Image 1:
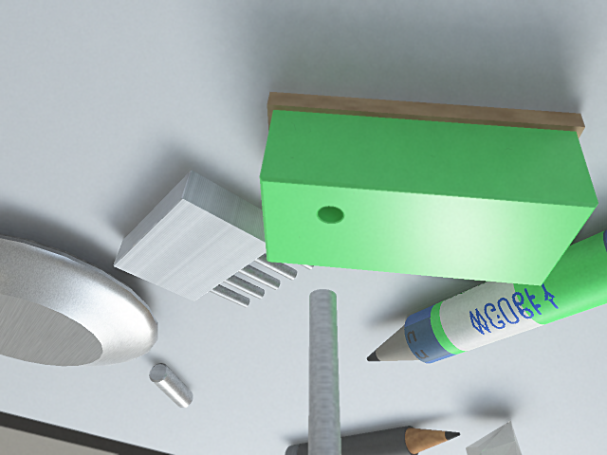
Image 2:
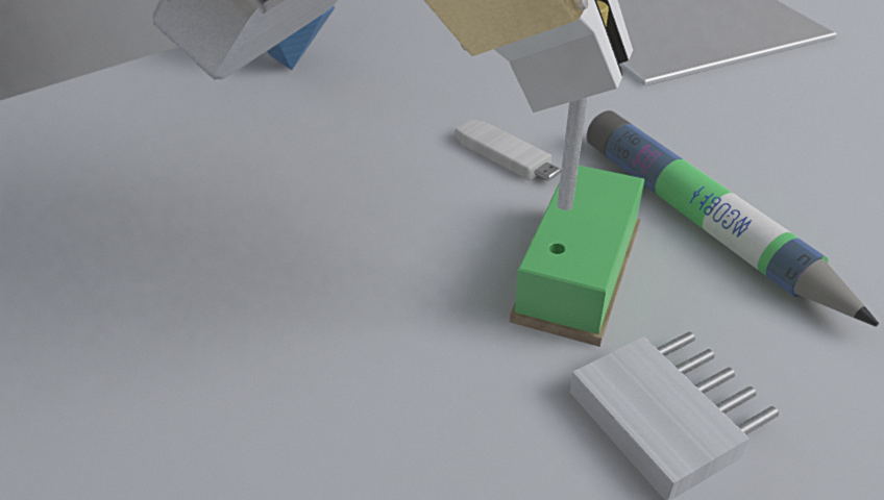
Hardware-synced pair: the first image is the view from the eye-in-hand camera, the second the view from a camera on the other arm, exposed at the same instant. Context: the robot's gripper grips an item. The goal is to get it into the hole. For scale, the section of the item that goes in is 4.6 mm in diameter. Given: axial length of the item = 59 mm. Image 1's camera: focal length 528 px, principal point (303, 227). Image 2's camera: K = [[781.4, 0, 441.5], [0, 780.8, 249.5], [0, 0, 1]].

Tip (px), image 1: (322, 296)
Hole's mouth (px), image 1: (330, 215)
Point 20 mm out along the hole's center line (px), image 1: (321, 309)
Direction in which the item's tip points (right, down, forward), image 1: [0.01, -0.79, 0.61]
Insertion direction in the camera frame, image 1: [0.10, -0.79, 0.61]
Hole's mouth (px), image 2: (556, 248)
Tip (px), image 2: (564, 205)
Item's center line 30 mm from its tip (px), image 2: (576, 112)
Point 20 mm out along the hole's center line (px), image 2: (562, 196)
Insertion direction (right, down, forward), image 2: [0.02, 0.75, 0.67]
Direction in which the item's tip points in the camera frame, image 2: [-0.01, 0.80, 0.60]
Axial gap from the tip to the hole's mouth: 16.9 mm
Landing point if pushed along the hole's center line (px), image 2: (560, 249)
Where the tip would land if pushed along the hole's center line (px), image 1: (329, 218)
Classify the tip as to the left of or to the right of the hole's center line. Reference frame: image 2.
Right
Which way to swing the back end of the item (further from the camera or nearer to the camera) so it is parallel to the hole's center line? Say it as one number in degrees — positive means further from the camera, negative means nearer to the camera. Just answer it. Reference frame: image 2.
-5
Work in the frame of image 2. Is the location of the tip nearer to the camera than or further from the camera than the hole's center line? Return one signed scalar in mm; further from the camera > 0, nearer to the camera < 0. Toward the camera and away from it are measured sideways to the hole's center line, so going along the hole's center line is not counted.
-0.2
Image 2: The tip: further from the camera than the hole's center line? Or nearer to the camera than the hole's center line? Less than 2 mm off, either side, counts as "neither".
neither
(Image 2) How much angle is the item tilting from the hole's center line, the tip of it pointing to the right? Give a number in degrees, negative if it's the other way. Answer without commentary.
-1
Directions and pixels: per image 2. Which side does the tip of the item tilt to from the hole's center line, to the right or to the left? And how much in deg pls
Left, 1°
